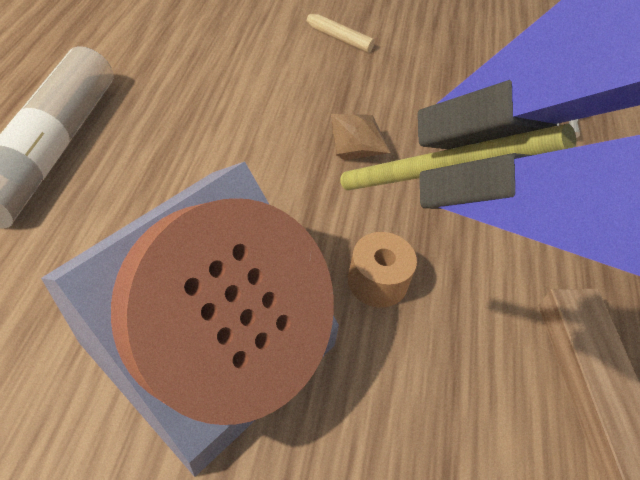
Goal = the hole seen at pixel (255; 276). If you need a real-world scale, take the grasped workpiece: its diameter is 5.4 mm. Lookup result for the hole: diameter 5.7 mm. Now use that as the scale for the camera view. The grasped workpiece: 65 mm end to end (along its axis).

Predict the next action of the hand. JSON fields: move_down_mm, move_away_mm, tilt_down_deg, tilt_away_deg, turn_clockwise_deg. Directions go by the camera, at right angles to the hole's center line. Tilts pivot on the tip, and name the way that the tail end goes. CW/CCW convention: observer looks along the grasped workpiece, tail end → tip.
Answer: {"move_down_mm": 26.7, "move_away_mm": -11.0, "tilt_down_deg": 0, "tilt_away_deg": -4, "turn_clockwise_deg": 0}
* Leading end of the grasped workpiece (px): (347, 181)
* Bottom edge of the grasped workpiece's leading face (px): (348, 190)
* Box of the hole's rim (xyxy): [247, 268, 262, 285]
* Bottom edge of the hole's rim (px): (255, 285)
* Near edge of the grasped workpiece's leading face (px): (340, 181)
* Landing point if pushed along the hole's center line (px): (276, 195)
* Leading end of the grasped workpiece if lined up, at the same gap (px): (323, 279)
